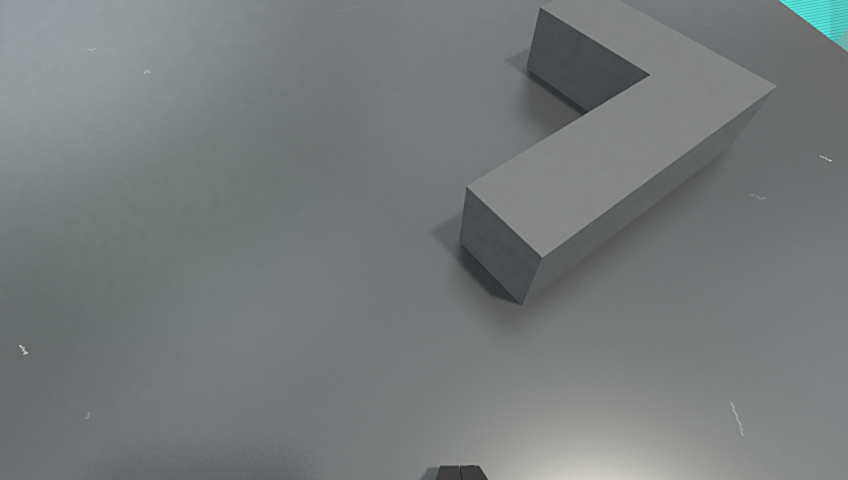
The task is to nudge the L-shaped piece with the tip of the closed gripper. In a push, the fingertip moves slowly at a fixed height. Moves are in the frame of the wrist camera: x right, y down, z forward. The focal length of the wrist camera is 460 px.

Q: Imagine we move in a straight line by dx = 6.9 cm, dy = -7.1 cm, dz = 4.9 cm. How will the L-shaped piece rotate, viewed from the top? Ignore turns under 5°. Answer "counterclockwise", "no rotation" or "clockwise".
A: no rotation

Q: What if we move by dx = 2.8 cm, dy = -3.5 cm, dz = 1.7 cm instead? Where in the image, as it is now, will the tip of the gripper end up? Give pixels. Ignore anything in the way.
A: (559, 315)

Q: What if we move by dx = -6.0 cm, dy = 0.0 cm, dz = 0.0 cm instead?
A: (206, 474)
